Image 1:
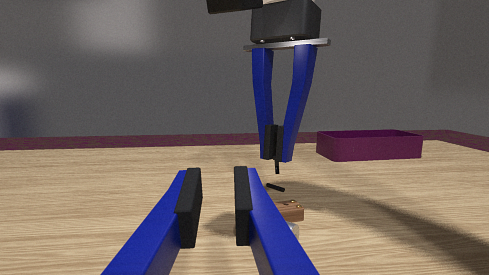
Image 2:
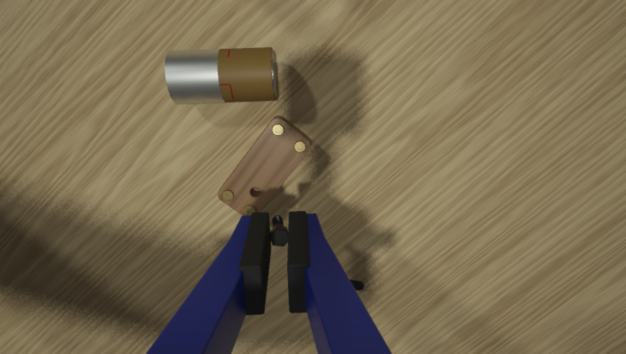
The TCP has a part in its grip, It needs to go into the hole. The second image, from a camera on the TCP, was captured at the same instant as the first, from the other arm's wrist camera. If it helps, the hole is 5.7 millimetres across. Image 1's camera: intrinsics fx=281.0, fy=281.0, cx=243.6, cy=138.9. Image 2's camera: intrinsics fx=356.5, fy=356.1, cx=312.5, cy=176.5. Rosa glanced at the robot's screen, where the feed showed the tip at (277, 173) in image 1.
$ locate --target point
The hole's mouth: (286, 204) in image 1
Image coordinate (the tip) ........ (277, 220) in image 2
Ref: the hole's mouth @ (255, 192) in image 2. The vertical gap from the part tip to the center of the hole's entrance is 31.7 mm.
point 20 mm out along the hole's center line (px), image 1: (286, 186)
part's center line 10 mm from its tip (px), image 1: (276, 165)
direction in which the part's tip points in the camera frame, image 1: [0.08, 0.99, 0.14]
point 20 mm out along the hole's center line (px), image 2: (251, 205)
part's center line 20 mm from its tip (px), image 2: (279, 238)
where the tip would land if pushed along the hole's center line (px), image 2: (280, 197)
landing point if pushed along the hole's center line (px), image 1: (276, 200)
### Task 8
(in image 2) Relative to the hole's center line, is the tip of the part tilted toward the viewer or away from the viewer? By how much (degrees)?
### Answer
away, 2°
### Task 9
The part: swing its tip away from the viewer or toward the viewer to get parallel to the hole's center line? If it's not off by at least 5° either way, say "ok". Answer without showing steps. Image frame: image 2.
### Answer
ok
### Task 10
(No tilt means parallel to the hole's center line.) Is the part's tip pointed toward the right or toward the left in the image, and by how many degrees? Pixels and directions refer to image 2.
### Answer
Toward the left, 5°
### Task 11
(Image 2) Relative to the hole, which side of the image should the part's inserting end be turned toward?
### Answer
Right
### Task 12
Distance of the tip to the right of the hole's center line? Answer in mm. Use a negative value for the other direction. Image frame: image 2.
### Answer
14
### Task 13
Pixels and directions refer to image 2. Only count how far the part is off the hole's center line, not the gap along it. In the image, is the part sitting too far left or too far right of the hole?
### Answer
Right
